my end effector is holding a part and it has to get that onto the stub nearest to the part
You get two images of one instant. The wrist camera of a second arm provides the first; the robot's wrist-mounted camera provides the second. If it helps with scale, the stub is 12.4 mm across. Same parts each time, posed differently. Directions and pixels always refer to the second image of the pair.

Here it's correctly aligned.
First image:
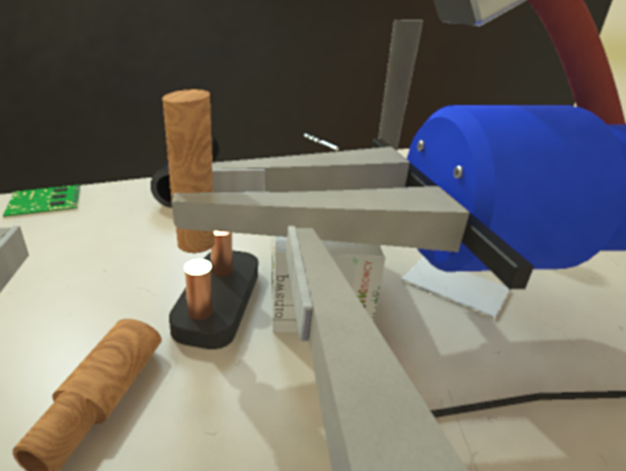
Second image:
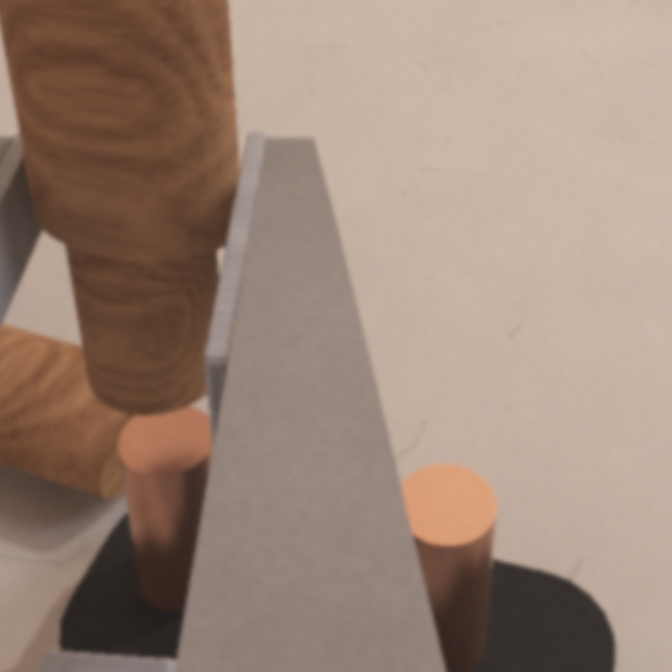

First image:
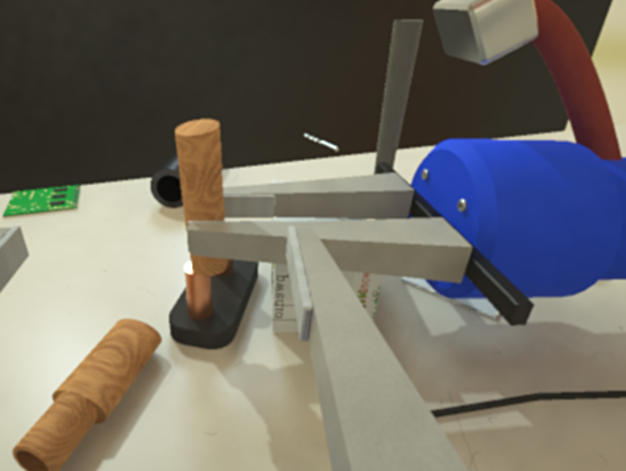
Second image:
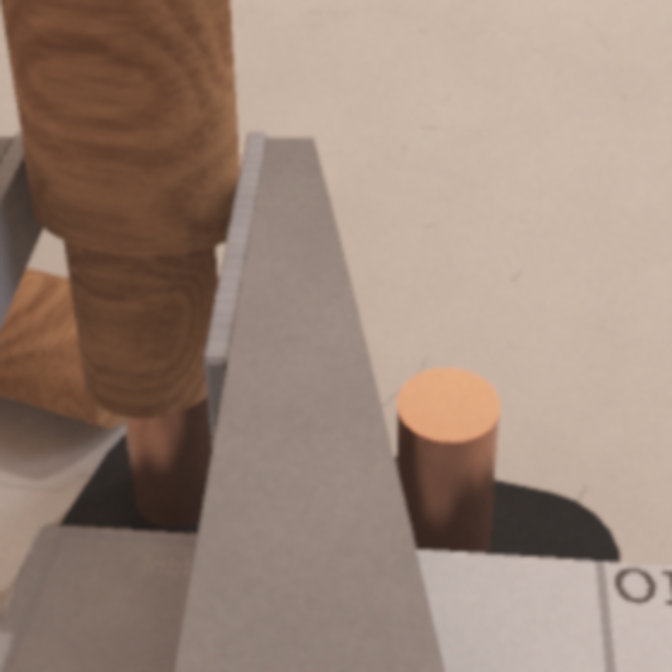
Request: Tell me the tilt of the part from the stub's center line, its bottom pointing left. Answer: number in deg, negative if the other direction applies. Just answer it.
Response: 0.5
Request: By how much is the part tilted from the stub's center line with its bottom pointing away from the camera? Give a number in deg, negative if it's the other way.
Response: -1.7
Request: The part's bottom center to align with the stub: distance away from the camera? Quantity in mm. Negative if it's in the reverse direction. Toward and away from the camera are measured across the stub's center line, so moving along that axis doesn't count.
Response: 5.3
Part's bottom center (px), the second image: (155, 371)
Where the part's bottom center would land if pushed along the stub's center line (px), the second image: (155, 374)
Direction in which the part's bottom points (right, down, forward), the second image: [-0.02, 0.89, 0.46]
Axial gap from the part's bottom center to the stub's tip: 0.4 mm

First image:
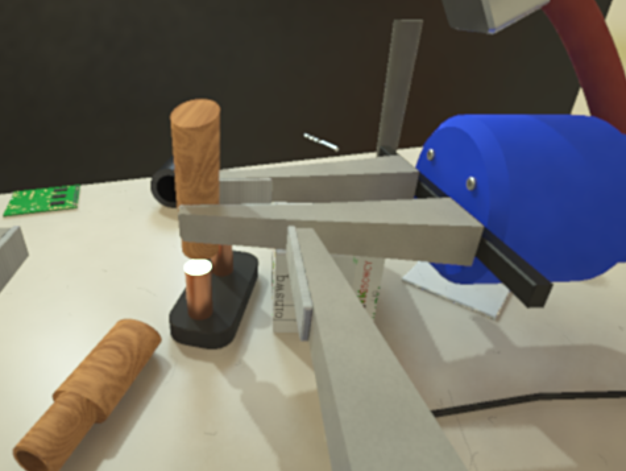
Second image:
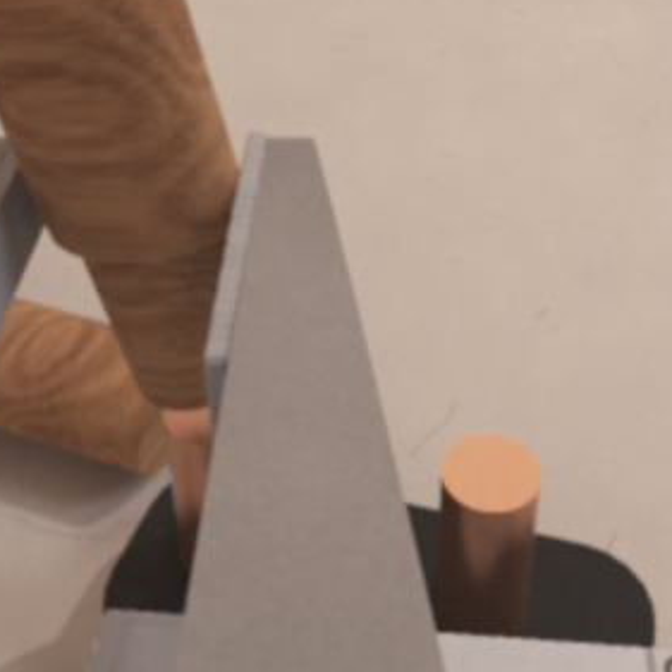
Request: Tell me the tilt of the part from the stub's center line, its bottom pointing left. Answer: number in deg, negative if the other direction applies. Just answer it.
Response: -11.3
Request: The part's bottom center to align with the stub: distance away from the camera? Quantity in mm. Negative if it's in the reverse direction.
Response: 1.7
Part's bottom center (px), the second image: (203, 360)
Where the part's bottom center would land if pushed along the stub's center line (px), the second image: (209, 419)
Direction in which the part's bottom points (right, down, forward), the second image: [0.17, 0.83, 0.53]
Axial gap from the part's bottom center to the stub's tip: 10.1 mm
